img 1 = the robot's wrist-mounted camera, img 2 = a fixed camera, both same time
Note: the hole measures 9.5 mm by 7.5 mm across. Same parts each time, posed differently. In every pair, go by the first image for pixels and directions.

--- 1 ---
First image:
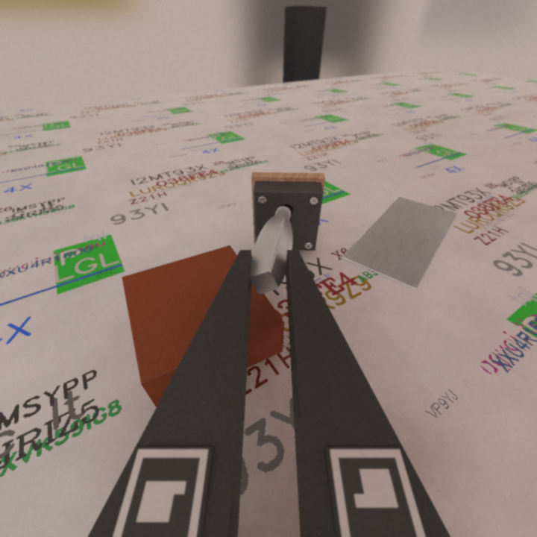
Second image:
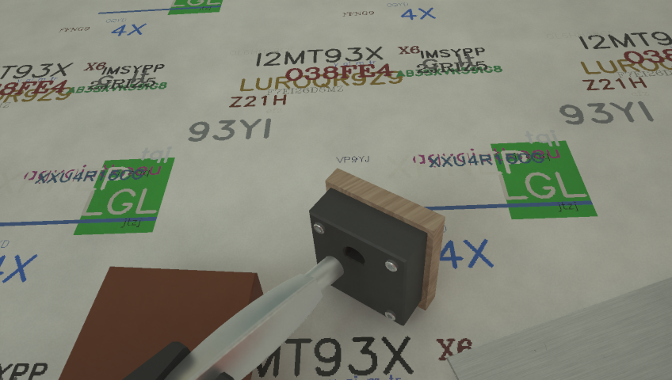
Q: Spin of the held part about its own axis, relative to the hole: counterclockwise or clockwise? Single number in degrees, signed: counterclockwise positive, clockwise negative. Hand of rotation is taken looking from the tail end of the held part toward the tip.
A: +26

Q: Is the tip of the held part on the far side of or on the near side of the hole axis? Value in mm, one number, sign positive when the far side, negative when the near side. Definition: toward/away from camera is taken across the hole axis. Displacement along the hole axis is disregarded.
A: -3.9
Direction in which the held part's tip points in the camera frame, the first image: [0.14, -0.54, 0.83]

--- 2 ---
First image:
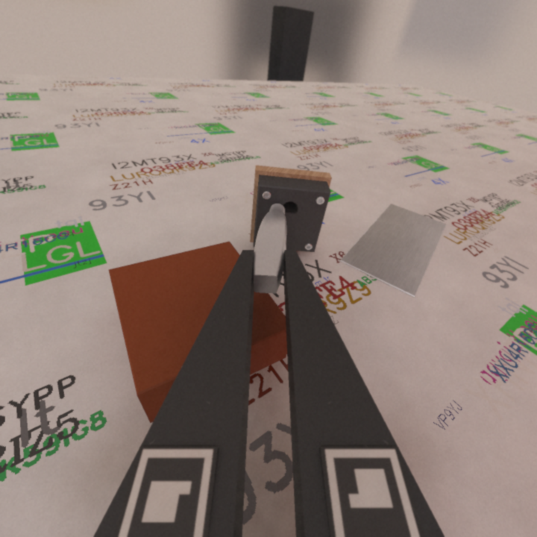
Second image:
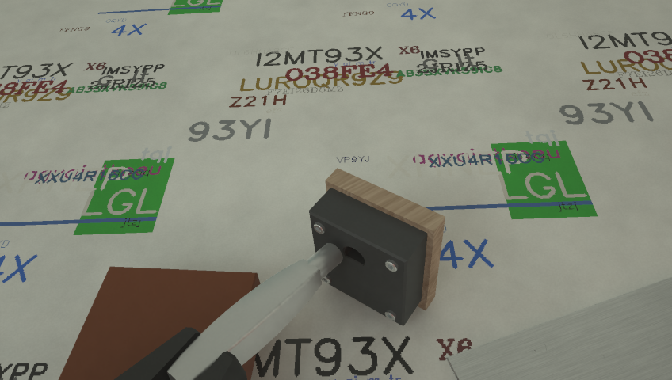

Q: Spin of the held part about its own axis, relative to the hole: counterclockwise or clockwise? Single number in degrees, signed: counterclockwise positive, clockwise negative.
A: +6

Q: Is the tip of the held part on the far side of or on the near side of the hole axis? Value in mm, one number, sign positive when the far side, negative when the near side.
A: -1.1
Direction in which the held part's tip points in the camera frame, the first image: [0.09, -0.57, 0.82]
